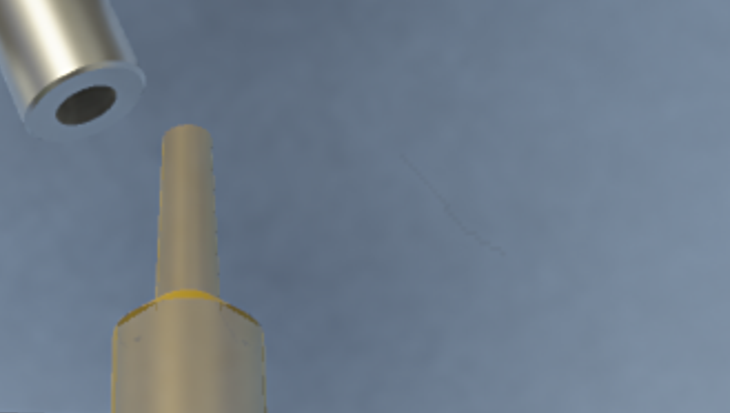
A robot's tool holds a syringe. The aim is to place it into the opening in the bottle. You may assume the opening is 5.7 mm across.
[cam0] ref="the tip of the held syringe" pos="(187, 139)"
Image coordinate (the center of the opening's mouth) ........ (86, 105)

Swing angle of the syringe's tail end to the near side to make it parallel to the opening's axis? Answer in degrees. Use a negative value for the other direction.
-13
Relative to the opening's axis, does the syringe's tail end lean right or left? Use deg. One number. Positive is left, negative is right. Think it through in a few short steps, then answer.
Tip at (187, 139)
20 mm back along its center line: (187, 336)
If it were straight, that would be at (281, 338)
The difference has a component of 84.4 px left
At about 12.66 px/mm, that's 84.4 / 12.66 = 6.7 mm
Its tail end leans asin(6.7 / 20) = 20° that way, so its tip points right
=> +20
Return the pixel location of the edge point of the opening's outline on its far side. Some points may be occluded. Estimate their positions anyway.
(93, 119)
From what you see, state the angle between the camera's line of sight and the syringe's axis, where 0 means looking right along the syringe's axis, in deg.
51
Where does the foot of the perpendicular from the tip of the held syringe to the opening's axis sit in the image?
(113, 166)
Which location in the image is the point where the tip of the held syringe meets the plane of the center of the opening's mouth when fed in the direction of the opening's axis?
(158, 80)
